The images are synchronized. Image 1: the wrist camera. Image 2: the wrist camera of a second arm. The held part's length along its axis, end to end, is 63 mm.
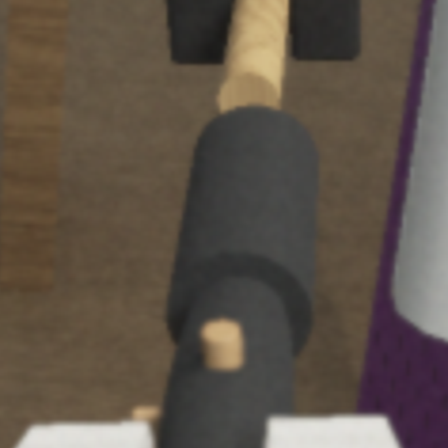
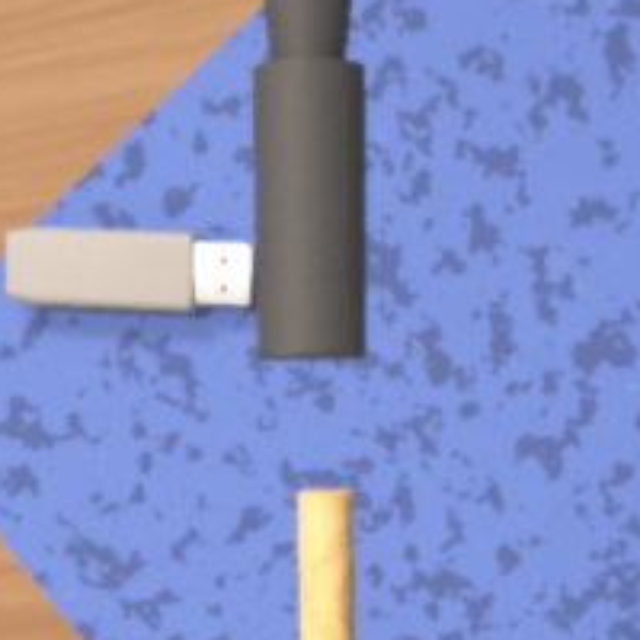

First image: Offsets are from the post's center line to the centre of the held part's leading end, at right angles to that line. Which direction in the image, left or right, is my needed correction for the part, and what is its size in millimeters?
Left, 1.1 mm
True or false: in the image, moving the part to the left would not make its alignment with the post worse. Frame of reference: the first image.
True
